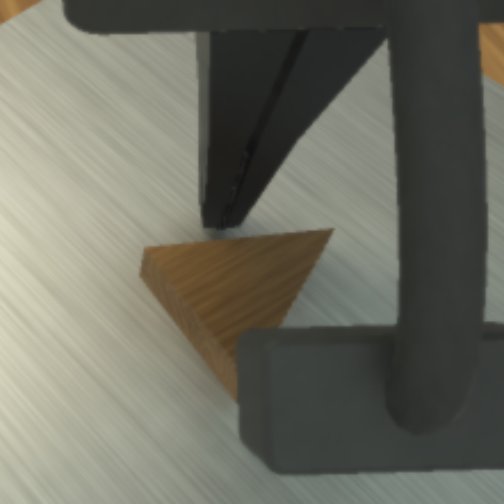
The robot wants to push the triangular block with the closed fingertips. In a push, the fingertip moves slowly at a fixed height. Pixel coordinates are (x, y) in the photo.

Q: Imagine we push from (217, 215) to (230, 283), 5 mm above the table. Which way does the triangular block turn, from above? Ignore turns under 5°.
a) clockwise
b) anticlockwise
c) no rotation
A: c
